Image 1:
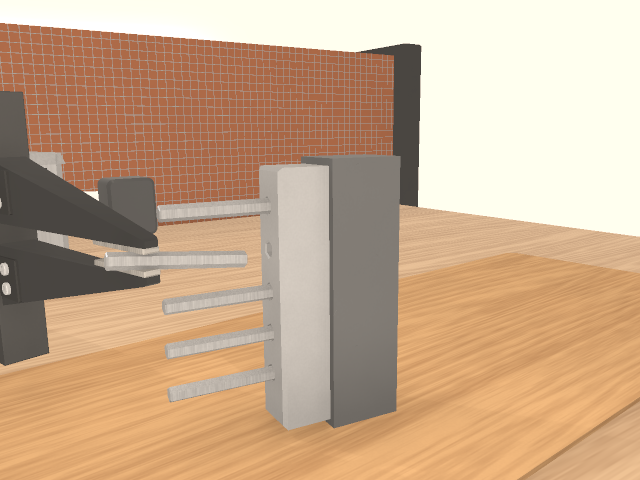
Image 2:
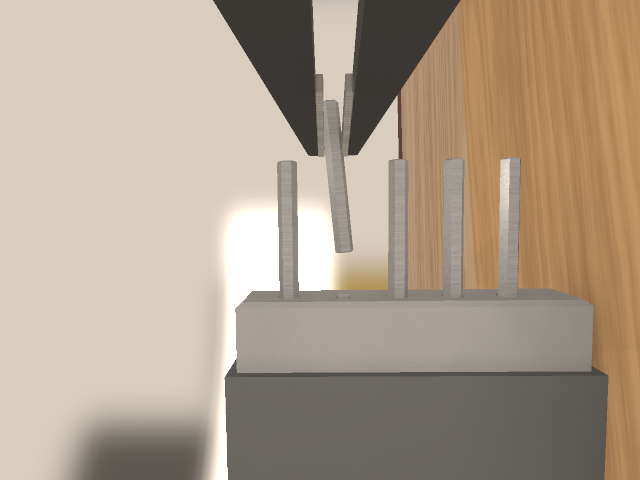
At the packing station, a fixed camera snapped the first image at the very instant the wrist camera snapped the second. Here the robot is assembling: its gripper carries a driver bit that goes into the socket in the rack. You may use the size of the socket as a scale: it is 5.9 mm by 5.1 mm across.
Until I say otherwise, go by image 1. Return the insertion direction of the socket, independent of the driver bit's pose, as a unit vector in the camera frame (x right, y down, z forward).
[0.88, -0.10, 0.46]
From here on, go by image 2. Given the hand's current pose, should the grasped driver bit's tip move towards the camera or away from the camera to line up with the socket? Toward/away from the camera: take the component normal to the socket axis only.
Towards
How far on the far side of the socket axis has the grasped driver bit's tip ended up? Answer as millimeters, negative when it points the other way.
+8
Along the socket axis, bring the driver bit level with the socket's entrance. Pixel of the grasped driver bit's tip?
(344, 290)
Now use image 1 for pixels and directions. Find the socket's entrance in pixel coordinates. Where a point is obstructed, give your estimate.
(268, 249)
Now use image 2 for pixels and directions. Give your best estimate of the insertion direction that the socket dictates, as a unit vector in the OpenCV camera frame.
[0.01, 1.00, 0.07]
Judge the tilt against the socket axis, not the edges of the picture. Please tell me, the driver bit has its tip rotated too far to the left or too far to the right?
Too far to the right.
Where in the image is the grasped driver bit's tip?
(344, 252)
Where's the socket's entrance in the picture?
(343, 296)
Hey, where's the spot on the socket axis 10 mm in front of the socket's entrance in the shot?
(343, 261)
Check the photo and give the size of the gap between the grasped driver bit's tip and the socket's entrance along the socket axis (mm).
12 mm
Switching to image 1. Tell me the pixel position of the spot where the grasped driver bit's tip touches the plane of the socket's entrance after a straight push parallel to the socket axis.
(277, 255)
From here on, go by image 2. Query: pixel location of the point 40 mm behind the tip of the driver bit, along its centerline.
(330, 120)
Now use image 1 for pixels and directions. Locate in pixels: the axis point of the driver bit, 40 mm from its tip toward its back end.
(123, 261)
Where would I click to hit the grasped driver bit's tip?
(245, 258)
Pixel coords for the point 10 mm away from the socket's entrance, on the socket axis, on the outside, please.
(242, 252)
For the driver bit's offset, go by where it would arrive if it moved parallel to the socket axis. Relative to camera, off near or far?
Near
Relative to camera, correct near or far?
Far
